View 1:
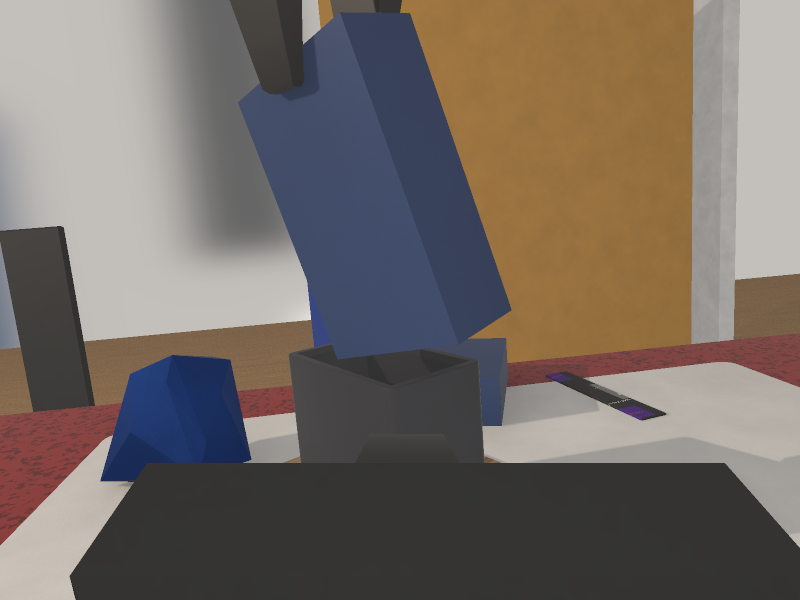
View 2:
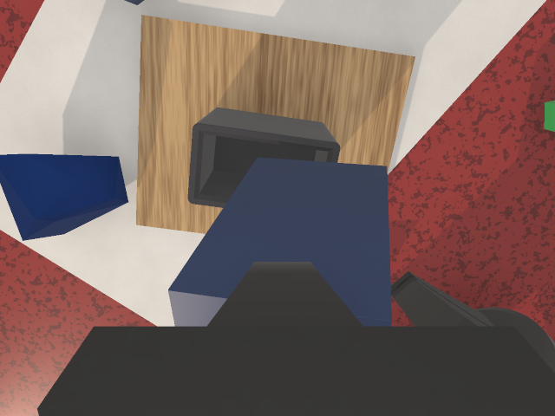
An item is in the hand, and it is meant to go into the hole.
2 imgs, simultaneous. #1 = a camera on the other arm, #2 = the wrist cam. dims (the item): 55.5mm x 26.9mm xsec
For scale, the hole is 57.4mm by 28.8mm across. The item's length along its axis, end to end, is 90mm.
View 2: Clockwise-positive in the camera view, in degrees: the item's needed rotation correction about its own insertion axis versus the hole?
8.0°

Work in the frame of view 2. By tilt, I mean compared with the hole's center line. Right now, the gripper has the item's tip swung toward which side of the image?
Right

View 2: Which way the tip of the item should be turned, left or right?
It should be turned to the left.

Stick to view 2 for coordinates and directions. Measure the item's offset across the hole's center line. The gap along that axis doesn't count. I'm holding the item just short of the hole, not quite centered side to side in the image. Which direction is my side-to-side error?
Rightward.

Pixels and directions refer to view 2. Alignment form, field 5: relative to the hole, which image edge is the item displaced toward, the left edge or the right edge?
Right edge

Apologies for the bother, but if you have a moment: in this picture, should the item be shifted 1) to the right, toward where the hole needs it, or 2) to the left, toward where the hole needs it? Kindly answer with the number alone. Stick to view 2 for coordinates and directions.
2

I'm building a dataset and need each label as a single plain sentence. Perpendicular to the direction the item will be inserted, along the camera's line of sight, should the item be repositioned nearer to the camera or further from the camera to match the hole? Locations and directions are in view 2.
It should be repositioned nearer to the camera.

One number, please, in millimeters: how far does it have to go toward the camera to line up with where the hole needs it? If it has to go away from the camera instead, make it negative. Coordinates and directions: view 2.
+6.8 mm

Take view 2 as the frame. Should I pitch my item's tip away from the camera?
Yes.

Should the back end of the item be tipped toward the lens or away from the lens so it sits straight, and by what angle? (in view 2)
Toward the lens, 8.3°
